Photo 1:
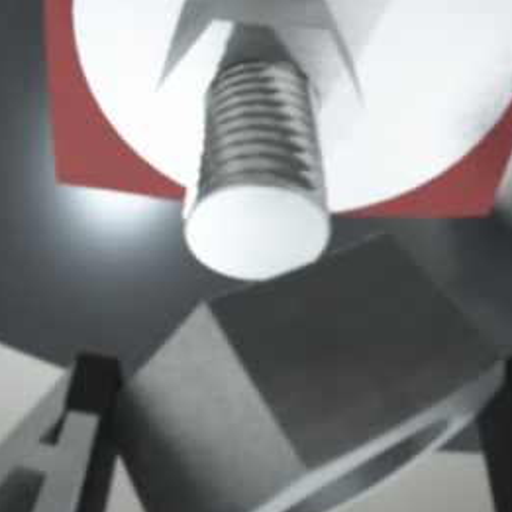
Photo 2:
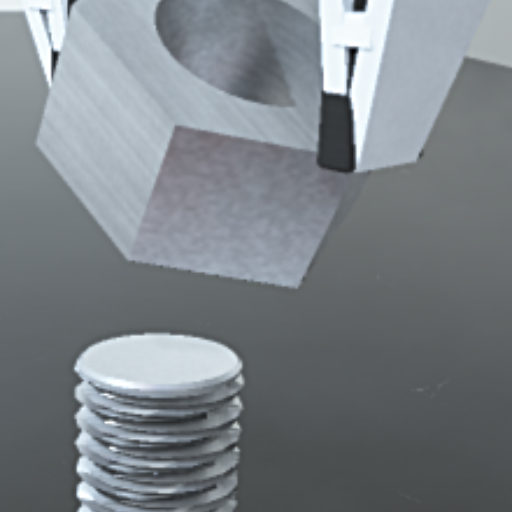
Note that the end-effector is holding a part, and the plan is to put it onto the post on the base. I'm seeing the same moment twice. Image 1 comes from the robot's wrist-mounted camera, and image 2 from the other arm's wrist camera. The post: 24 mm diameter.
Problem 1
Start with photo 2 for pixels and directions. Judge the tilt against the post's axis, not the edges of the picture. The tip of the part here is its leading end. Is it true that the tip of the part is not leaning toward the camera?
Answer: Yes

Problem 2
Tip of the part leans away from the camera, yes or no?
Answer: Yes

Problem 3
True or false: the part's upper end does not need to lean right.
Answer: true

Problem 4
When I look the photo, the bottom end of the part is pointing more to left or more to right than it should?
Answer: left

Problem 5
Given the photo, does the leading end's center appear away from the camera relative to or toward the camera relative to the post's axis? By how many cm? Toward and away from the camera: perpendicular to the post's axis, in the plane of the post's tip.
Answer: 0.1 cm away

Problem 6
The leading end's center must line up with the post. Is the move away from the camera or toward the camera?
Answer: toward
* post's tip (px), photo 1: x=257, y=236
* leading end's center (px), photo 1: x=273, y=352
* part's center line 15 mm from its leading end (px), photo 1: x=335, y=445
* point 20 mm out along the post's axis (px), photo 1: x=252, y=338
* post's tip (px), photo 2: x=159, y=357
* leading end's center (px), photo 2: x=199, y=176
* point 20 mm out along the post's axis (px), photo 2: x=162, y=214
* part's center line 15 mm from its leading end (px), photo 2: x=236, y=80
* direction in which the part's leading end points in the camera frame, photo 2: [-0.26, 0.58, 0.77]
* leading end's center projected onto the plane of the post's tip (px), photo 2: x=194, y=356
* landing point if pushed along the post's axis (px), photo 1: x=274, y=218
